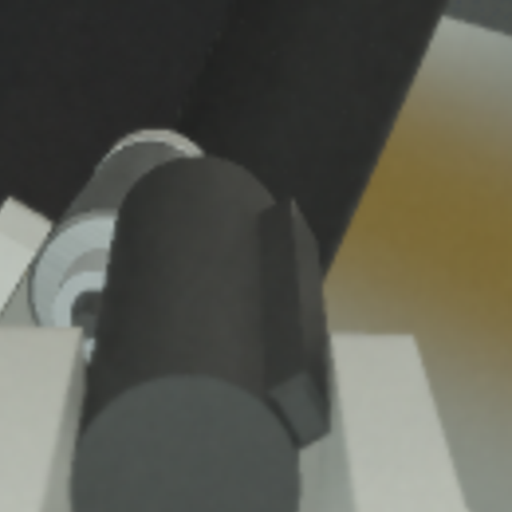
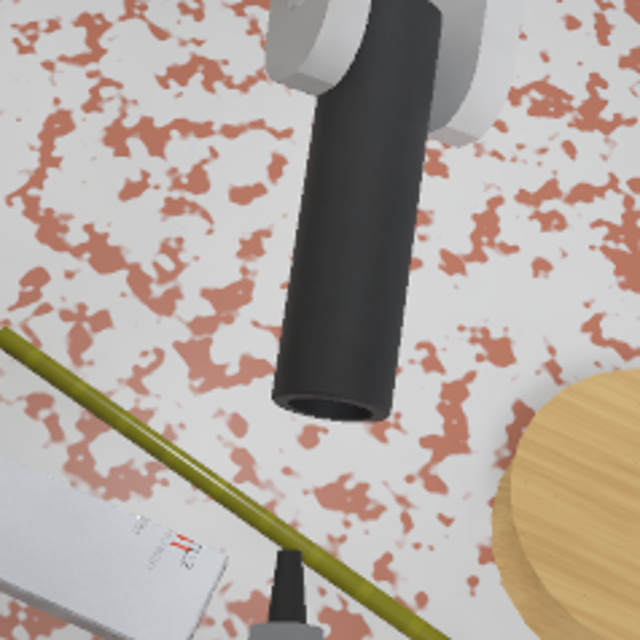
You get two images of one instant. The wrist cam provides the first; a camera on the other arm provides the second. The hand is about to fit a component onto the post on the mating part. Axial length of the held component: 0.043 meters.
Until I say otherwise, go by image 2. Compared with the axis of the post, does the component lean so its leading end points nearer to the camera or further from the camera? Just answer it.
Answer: Further
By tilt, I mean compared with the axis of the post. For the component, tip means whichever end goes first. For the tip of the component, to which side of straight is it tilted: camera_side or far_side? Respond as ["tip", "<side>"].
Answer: ["tip", "far_side"]
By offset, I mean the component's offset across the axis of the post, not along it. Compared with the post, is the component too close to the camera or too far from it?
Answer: Too far
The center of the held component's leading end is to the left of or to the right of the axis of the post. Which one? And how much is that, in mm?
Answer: 3.3 mm right
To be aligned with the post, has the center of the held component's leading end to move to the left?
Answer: Yes
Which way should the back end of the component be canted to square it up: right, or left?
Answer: It should be canted left.
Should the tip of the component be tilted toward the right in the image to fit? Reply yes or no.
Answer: yes
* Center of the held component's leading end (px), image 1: (198, 237)
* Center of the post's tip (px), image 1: (85, 326)
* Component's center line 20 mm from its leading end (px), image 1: (193, 333)
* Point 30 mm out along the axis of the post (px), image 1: (41, 413)
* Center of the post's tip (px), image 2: (289, 551)
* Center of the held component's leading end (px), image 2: (330, 409)
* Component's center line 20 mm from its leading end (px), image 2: (357, 219)
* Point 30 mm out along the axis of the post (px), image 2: (303, 238)
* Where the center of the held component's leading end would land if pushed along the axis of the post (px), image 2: (324, 584)
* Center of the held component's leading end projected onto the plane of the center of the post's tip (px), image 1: (208, 204)
